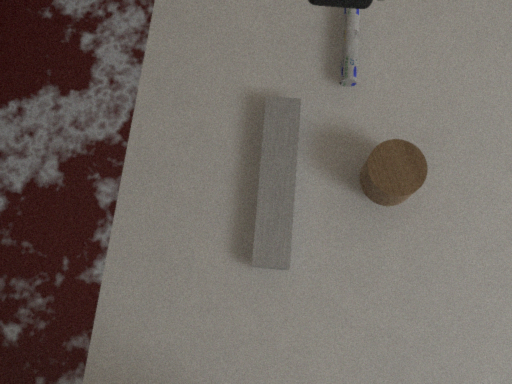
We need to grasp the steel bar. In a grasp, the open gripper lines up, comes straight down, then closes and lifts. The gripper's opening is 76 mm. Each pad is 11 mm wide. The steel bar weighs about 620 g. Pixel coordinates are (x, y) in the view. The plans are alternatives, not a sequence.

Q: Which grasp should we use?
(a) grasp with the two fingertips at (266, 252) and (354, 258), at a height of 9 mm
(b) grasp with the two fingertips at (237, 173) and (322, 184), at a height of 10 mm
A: (b)

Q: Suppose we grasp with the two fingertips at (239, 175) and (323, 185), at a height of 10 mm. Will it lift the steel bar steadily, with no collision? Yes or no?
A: Yes

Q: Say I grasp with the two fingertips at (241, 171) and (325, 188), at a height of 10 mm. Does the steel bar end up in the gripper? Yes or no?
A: Yes

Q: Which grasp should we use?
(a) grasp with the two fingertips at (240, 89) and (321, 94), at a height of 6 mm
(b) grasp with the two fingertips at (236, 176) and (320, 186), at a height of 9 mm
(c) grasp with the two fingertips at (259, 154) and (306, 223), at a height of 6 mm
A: (b)
